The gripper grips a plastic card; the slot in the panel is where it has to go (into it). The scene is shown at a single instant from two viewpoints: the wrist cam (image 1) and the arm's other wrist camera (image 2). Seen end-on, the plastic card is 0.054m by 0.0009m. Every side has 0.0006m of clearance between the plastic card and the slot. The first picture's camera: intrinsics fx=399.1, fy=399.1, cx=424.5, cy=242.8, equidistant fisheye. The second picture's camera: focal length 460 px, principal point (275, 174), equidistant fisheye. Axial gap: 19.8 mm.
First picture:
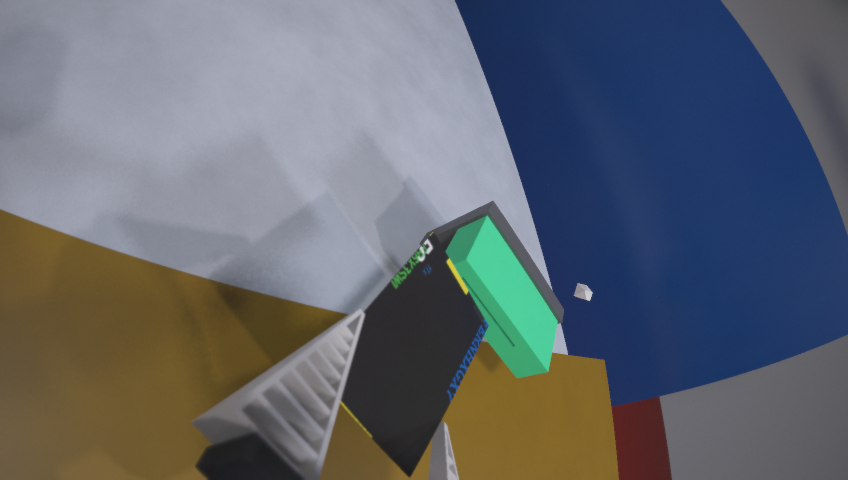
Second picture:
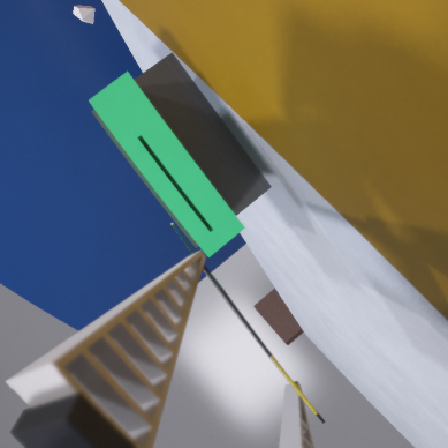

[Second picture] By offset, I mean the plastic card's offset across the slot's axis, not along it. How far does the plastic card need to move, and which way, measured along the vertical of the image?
38 mm toward the top

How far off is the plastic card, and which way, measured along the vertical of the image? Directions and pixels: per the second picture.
38 mm toward the bottom

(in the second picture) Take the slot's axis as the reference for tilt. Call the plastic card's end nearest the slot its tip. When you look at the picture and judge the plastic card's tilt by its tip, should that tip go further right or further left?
The tip should go further right.

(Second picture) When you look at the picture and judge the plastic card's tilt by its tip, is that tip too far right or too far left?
The tip is too far left.

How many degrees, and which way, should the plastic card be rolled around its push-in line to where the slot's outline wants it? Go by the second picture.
4° counterclockwise.

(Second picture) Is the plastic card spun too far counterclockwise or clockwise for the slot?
Clockwise

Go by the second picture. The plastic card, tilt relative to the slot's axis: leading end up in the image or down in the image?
Up

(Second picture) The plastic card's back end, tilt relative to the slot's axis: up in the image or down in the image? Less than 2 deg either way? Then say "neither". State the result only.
Down
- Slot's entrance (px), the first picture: (489, 314)
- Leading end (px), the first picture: (462, 281)
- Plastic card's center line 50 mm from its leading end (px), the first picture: (414, 356)
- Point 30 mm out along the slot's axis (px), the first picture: (474, 354)
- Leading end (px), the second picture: (206, 273)
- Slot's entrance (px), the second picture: (175, 184)
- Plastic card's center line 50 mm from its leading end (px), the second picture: (239, 315)
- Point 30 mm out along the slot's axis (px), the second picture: (181, 187)
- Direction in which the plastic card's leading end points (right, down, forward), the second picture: [-0.35, -0.08, 0.93]
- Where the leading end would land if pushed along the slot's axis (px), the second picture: (200, 264)
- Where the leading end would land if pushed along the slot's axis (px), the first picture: (473, 256)

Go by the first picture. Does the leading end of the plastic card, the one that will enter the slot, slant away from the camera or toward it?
away

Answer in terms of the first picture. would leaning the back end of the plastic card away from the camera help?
yes
